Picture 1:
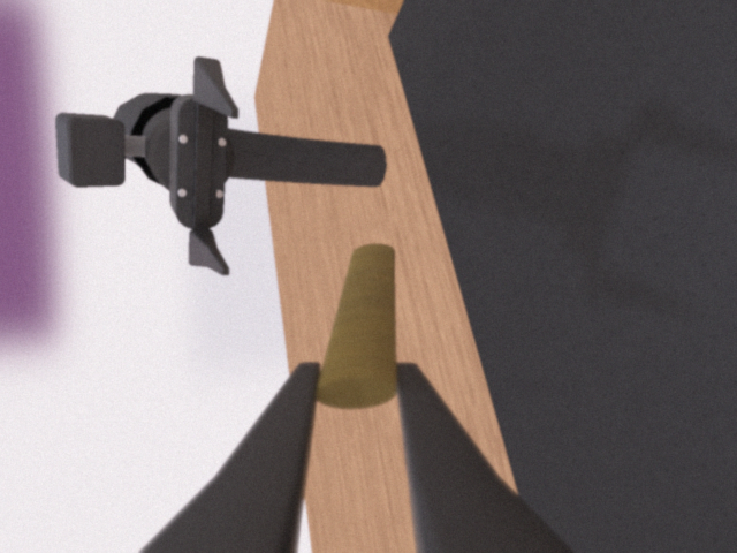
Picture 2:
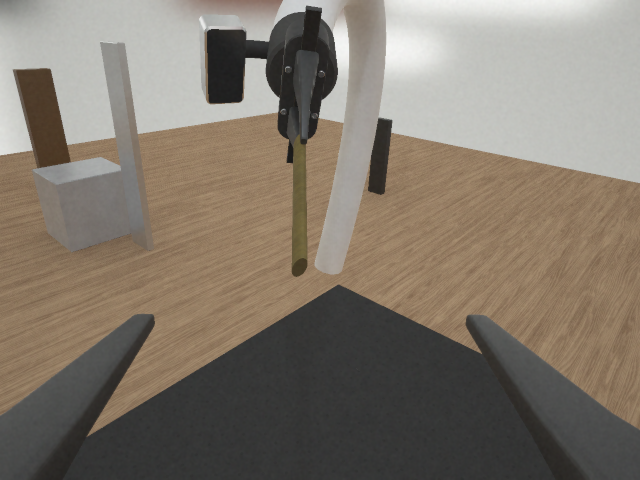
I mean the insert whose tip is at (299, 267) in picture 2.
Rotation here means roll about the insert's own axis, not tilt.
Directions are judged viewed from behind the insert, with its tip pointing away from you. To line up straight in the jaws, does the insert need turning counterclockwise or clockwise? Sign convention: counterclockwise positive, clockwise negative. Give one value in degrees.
-7

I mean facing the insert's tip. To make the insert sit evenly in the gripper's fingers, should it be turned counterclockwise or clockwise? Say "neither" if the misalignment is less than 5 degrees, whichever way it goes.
counterclockwise

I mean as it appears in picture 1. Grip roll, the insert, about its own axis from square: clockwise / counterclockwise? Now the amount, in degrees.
counterclockwise, 7 degrees
